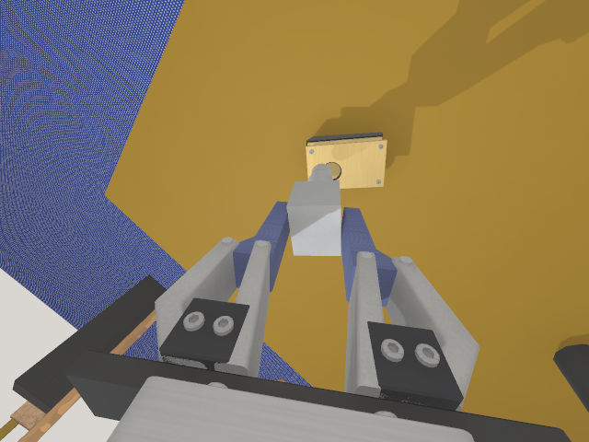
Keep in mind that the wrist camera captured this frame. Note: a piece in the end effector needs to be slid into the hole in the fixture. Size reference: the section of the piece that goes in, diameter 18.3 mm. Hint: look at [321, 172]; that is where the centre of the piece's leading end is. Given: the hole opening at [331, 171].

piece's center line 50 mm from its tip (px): [318, 198]

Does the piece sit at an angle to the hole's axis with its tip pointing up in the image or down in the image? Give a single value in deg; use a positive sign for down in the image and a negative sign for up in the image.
-6

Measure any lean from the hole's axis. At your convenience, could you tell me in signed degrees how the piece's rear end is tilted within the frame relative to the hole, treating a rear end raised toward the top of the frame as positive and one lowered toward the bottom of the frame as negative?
-6°
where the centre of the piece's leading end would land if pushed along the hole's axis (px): [322, 166]

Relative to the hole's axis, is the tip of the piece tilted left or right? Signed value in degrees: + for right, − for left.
1
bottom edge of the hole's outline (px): [330, 180]
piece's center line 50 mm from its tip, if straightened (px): [320, 191]
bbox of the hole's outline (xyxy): [322, 162, 340, 180]
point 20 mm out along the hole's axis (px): [331, 177]
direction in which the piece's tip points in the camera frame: [0.14, -0.54, 0.83]

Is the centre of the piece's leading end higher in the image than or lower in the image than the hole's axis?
higher

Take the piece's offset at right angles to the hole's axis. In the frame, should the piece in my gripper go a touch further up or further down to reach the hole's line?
down
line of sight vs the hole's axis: 15°
